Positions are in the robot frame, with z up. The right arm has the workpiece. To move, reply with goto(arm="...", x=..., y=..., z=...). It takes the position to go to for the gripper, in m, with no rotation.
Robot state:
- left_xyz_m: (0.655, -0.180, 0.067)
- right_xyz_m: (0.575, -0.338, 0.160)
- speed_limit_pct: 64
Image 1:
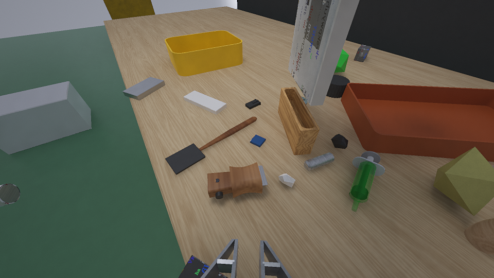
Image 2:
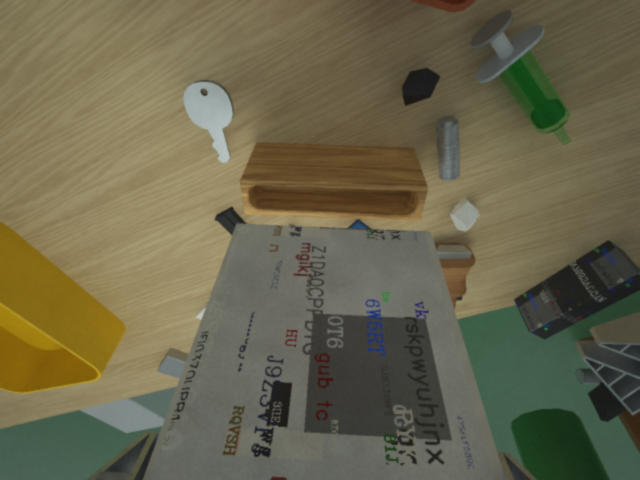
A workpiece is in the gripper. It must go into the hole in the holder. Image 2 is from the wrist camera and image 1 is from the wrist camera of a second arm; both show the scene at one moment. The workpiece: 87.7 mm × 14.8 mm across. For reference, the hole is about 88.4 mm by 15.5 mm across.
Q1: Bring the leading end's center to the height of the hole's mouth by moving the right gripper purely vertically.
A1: goto(arm="right", x=0.575, y=-0.338, z=0.130)
